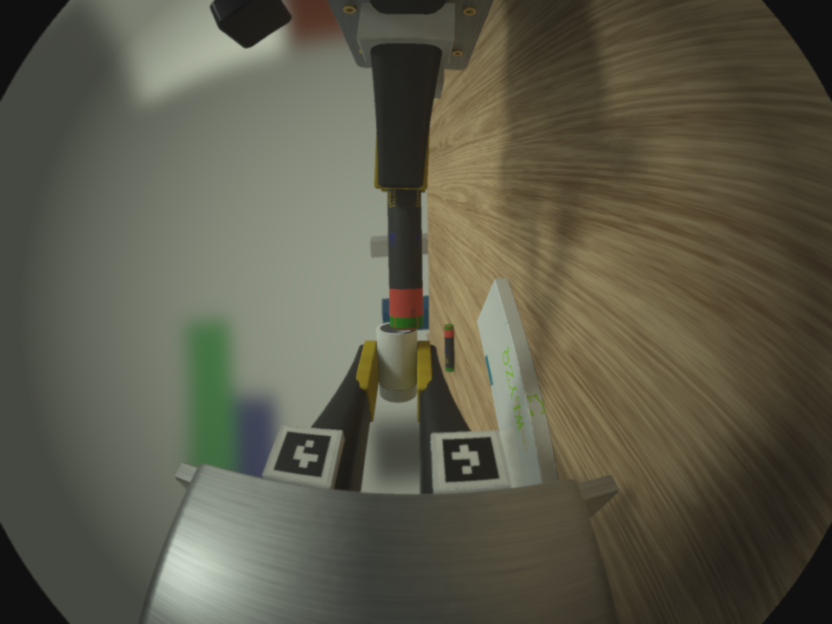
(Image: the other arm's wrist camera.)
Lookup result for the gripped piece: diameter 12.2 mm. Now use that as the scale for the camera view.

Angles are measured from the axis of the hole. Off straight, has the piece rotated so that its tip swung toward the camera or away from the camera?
Toward the camera
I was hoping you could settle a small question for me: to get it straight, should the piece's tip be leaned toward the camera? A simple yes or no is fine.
No
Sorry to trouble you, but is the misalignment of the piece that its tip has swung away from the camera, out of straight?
No
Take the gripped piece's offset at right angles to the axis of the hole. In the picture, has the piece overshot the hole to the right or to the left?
It has overshot to the right.
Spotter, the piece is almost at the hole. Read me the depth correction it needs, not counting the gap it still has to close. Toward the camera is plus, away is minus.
-3.3 mm
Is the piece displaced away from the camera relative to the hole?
No
